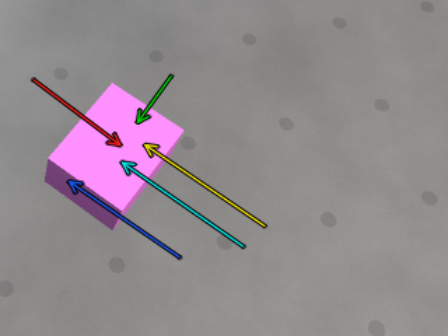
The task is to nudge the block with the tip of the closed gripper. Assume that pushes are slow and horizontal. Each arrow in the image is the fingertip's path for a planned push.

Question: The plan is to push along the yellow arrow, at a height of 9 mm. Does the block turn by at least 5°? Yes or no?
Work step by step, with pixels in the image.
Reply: The push goes from (264, 226) to (145, 145).
In the image, it goes mostly left.
The center of mass is at (112, 156).
The push's line passes above the center of mass.
Pushing left, above the center of mass, turns it counterclockwise.
Answer: Yes
